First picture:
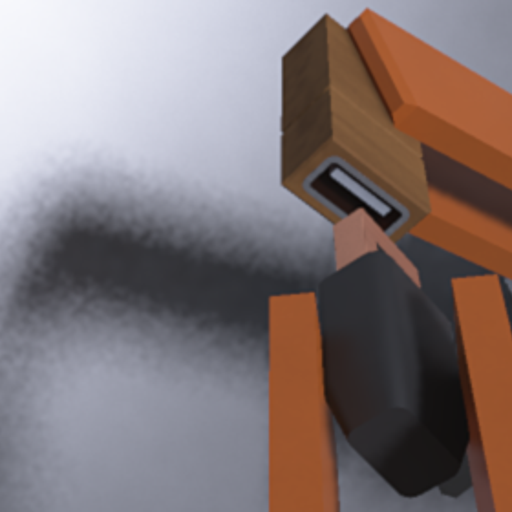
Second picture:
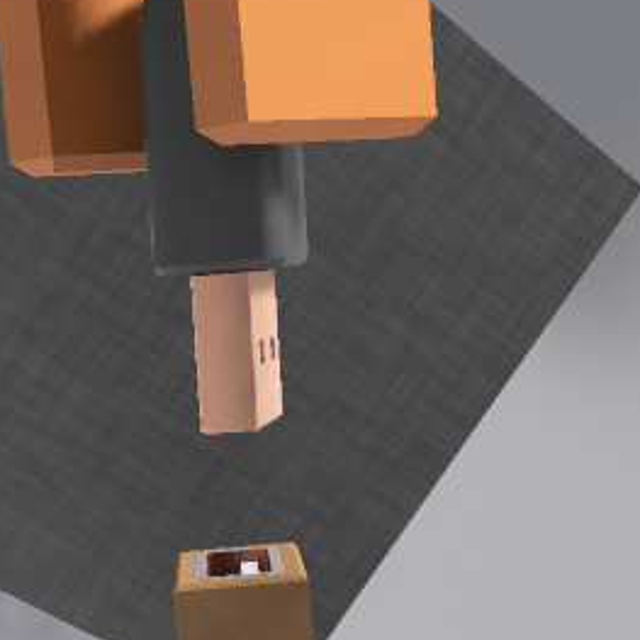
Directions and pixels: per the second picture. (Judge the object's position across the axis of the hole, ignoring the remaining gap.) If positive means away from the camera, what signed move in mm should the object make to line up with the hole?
+1.3 mm

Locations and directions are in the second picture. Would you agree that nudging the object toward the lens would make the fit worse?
Yes

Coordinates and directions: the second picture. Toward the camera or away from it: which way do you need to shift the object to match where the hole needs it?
Away

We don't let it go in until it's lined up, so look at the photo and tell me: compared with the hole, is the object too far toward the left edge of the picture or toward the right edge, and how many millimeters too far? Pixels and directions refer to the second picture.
Toward the right edge, 1.4 mm

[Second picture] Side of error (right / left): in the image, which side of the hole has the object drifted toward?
Right
